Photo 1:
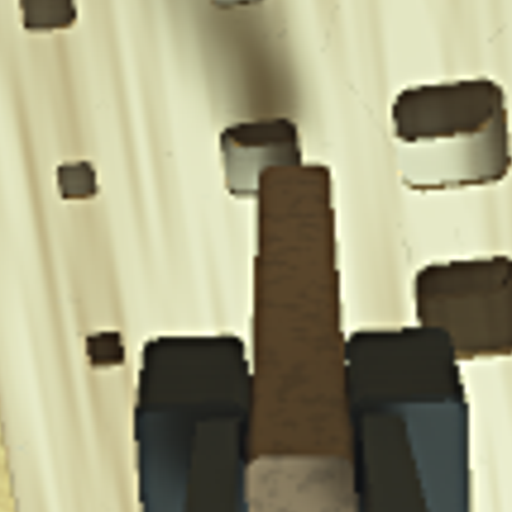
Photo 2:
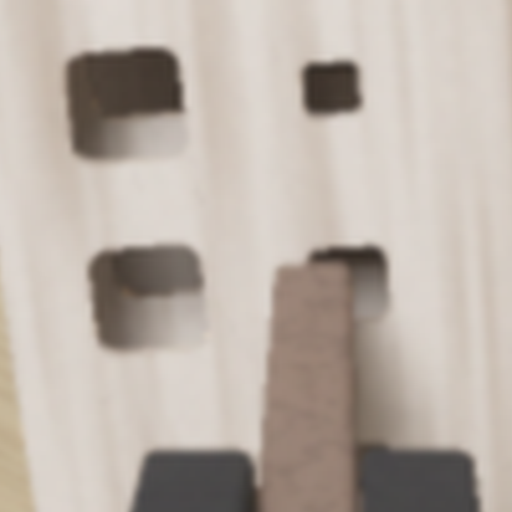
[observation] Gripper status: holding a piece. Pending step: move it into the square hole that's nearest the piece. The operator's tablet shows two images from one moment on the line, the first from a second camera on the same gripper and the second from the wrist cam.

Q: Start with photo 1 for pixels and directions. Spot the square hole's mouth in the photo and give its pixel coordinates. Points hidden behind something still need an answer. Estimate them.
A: [261, 158]
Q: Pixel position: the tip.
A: [295, 199]
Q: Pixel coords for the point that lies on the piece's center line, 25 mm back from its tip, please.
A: [297, 273]
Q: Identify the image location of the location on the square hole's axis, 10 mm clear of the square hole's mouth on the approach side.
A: [261, 184]
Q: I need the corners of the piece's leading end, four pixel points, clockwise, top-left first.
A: [257, 166], [330, 163], [333, 231], [261, 234]
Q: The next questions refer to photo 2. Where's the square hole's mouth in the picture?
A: [348, 285]
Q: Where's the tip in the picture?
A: [312, 300]
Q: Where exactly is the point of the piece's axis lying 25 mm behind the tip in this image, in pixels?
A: [310, 389]
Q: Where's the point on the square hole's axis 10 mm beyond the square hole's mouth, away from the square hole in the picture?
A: [347, 315]
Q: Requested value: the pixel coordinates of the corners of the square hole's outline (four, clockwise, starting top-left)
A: [302, 248], [386, 242], [392, 321], [310, 327]
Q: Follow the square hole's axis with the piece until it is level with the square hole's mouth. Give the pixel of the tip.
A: [314, 269]
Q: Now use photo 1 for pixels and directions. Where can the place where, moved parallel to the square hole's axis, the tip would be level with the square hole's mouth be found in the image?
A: [294, 171]
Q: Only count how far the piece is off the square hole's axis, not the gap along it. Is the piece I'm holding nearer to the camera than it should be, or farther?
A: It's farther than it should be.
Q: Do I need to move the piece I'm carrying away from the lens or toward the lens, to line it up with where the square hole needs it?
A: I need to move it toward the lens.
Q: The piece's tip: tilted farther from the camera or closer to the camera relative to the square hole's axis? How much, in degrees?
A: 0.7° farther
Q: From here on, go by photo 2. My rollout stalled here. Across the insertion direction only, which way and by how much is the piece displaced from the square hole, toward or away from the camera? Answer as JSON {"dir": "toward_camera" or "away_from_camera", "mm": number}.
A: {"dir": "toward_camera", "mm": 1.8}
